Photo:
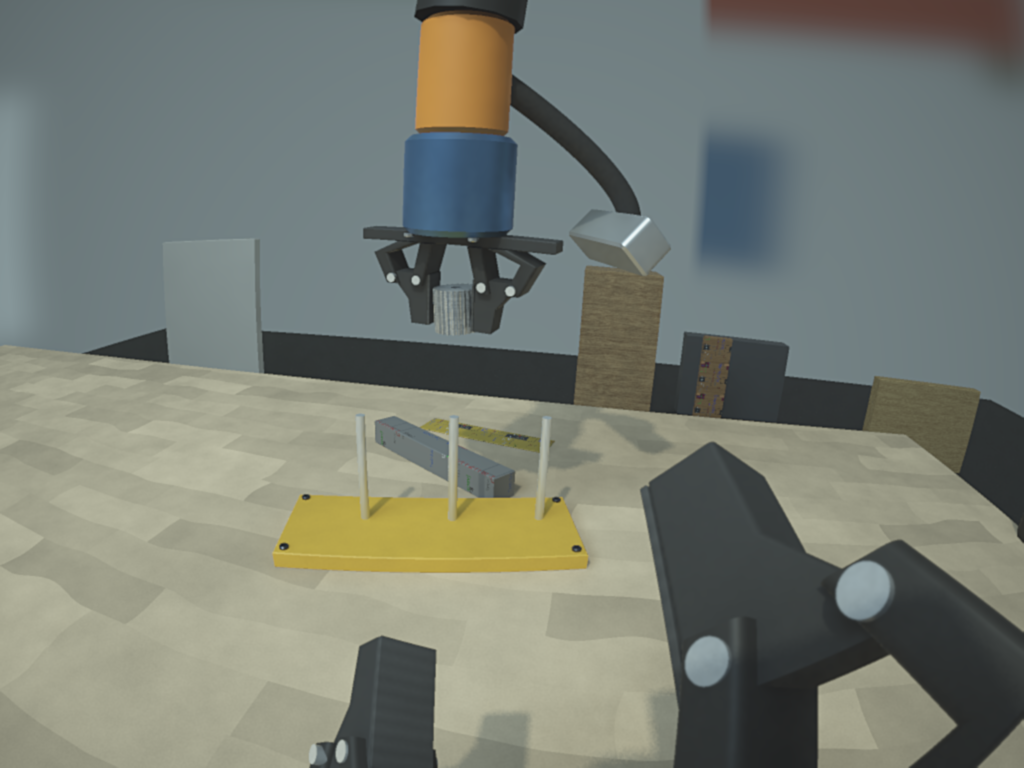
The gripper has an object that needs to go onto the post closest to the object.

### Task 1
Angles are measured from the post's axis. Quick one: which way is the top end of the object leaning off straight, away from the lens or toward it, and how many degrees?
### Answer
Toward the lens, 4°
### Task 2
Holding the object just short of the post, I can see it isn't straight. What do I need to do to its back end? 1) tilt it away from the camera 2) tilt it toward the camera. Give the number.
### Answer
1
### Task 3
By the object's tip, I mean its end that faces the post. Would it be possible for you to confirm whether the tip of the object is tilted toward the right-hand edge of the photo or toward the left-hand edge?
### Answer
It is tilted toward the right-hand edge.
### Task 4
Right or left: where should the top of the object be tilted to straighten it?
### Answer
right
